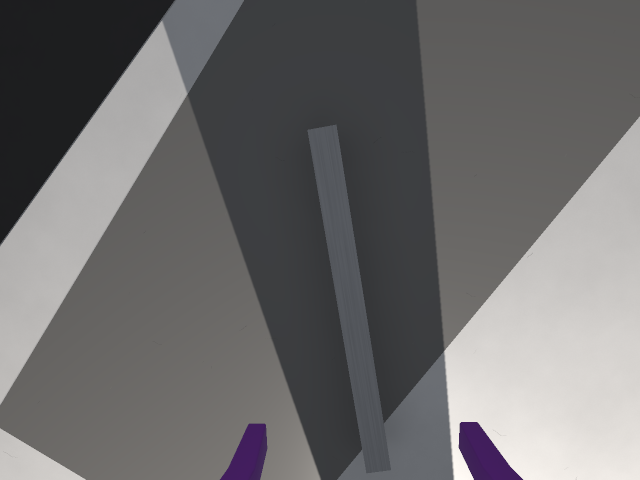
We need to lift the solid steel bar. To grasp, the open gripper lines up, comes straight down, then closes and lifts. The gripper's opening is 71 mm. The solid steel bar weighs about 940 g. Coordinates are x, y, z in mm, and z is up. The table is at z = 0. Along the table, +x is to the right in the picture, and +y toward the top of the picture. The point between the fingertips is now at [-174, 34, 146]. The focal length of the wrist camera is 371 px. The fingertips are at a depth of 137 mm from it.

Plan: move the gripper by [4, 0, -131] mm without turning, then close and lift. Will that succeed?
Yes.
